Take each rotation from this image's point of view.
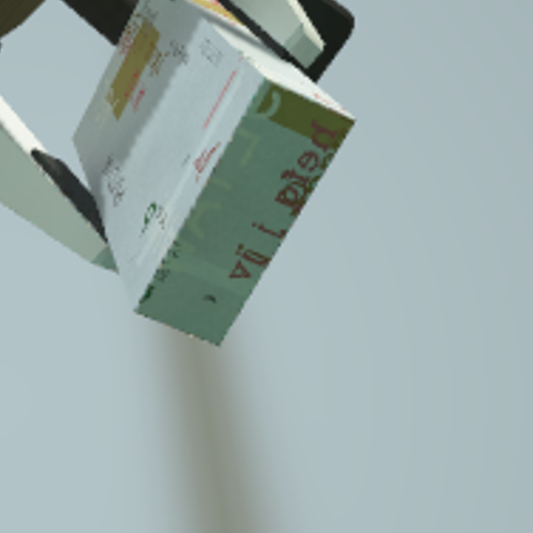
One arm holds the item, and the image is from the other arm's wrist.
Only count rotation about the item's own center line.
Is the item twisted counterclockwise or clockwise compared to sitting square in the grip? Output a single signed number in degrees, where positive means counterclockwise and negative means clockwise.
14
